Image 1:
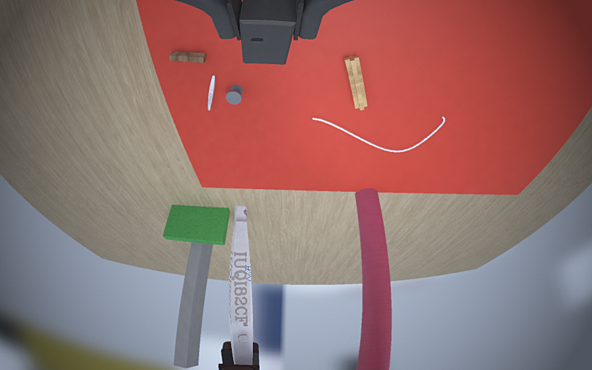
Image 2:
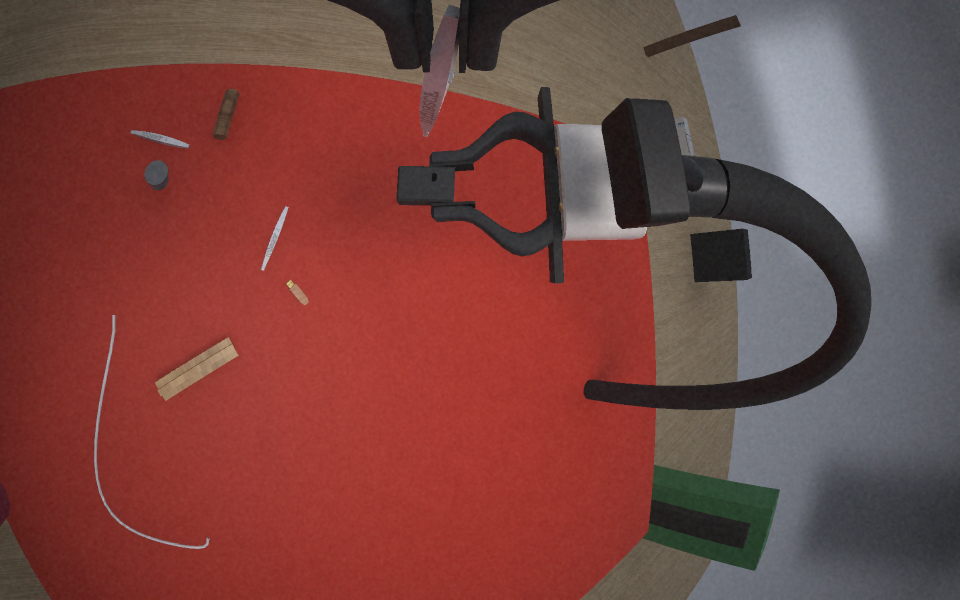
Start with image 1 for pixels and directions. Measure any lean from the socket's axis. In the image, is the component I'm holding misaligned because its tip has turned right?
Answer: Yes

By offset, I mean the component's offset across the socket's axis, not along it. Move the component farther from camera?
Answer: No

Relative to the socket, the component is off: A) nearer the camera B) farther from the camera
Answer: B

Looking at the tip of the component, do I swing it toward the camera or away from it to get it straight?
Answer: Toward

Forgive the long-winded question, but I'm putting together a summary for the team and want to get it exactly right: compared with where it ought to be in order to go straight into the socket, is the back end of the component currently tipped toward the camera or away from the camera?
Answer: Toward

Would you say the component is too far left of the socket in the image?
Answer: Yes

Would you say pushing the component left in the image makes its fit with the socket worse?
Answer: Yes

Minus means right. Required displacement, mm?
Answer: -3.3 mm
